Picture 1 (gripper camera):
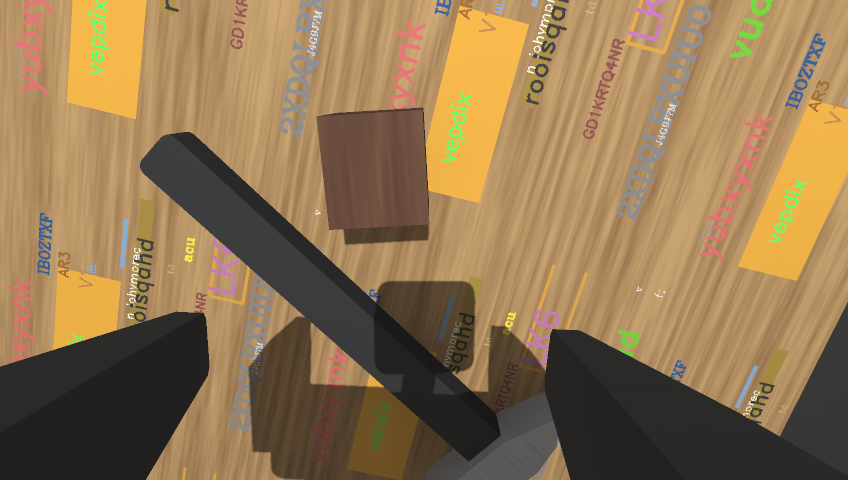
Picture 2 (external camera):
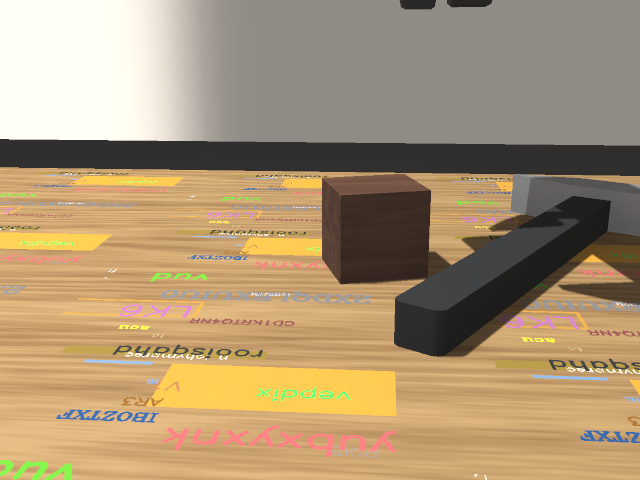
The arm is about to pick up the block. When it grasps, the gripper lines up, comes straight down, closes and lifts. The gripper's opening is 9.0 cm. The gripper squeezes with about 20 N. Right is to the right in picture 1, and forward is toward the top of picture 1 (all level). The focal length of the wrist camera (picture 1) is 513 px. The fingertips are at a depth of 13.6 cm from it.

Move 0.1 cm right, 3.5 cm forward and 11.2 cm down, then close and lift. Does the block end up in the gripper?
Yes.
